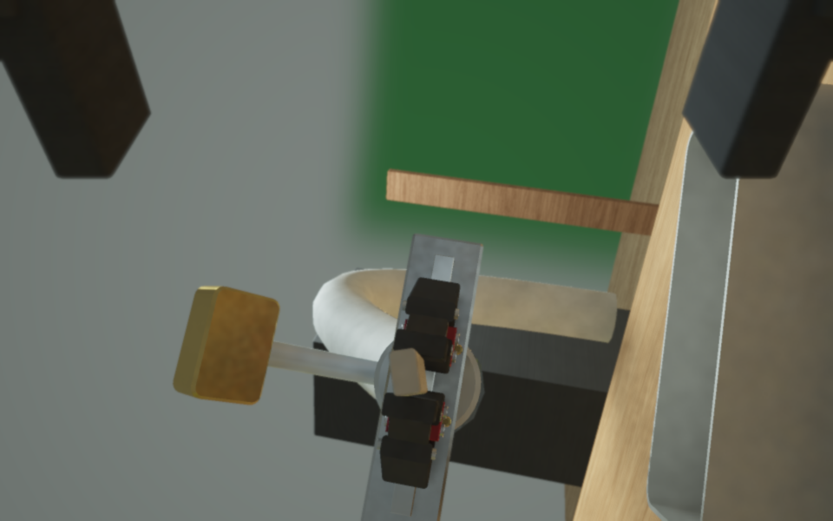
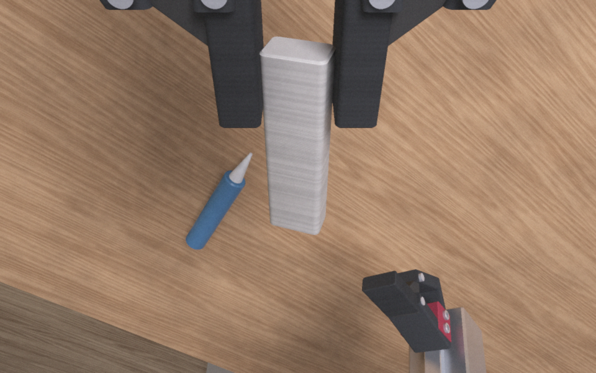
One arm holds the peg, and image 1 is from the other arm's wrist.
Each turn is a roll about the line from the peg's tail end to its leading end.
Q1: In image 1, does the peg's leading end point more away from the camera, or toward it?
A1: Toward

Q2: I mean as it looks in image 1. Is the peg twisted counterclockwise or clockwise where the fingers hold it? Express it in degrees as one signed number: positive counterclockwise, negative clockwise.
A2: 17.9

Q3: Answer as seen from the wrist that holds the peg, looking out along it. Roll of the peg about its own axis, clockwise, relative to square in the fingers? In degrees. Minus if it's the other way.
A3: 17.9
